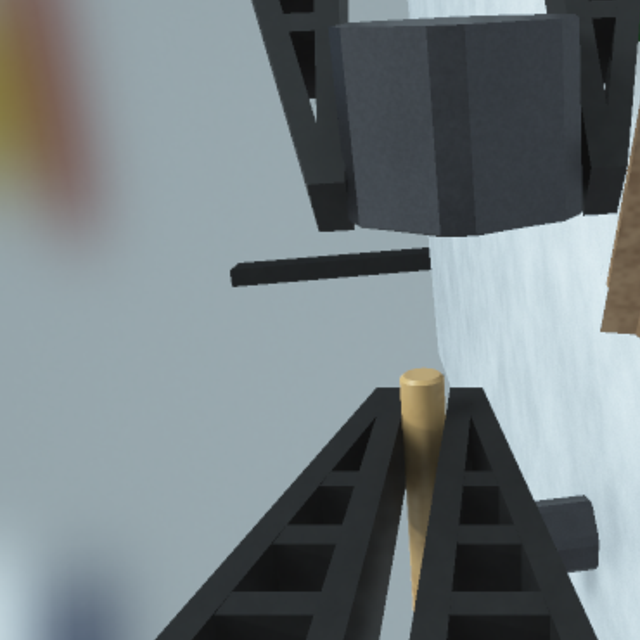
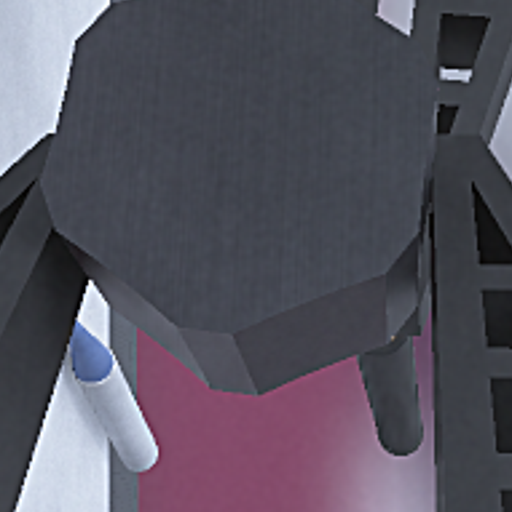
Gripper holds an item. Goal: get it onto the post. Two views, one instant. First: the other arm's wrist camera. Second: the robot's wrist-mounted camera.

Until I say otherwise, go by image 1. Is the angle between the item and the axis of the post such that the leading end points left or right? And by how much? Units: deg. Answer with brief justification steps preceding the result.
Leading end at (468, 207)
20 mm back along its center line: (459, 52)
If it were straight, that would be at (464, 51)
The difference has a component of 4.7 px left
At about 7.86 px/mm, that's 4.7 / 7.86 = 0.6 mm
Its tail end leans asin(0.6 / 20) = 2° that way, so its leading end points right
Final answer: Right, 2°
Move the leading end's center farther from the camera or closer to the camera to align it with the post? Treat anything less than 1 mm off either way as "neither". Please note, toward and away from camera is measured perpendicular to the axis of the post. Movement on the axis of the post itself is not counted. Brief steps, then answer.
Image 1: leading end at (468, 207), post at (421, 374)
Image 2: leading end at (266, 224), post at (357, 211)
Let g be the gap along the axis, d the offset away from image 1's camera, and s the offset to the right in image 1
s ≈ 7.1 mm
In image 1 it looks 22.1 mm out along the axis: 0.94 g + 0.35 d - 0.01 s = 22.1
In image 2 it looks 0.5 mm out along the axis: 0.3 g - 0.93 d + 0.21 s = 0.5
Solving: g = 20.7 mm, d = 7.7 mm
Final answer: Closer
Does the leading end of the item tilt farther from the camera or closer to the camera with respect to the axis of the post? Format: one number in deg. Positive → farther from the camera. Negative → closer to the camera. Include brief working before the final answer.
If it were straight, the item would be seen about 79° from end-on
It's seen about 78° from end-on
Its tail end leans 79 - 78 = 1° closer to the camera, so its leading end points farther from the camera
Final answer: +1
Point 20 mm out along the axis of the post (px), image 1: (414, 226)
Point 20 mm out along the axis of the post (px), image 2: (345, 151)
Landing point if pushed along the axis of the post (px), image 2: (288, 279)
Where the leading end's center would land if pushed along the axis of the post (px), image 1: (472, 353)
